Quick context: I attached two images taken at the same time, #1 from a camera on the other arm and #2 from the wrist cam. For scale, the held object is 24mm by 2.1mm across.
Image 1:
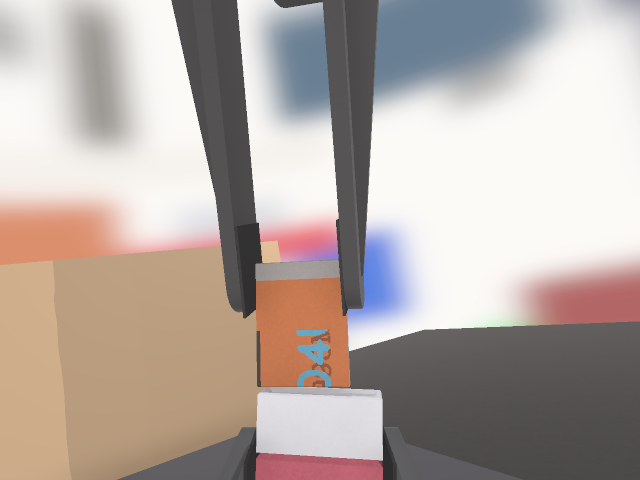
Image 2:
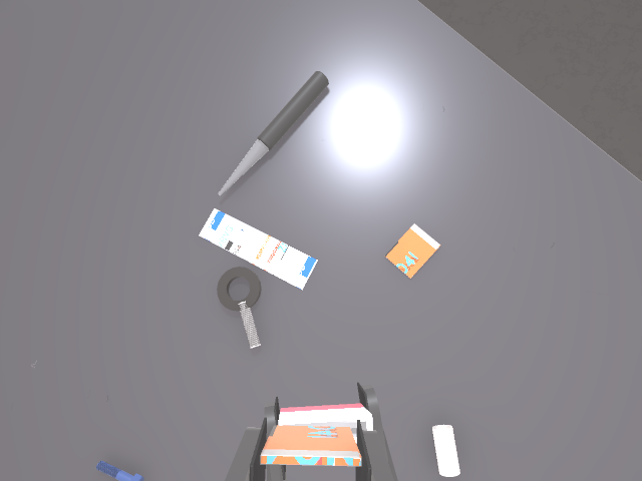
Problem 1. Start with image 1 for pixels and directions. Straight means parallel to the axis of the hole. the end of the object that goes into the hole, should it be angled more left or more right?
left
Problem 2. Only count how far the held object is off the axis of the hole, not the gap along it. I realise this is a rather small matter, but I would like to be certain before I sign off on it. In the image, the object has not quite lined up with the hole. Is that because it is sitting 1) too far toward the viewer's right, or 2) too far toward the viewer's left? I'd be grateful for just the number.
2
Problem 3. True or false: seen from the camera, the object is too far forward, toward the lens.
False
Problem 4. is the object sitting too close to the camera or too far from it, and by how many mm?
too far from the camera, 2 mm
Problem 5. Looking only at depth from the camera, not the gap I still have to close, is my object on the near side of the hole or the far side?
It's on the far side.
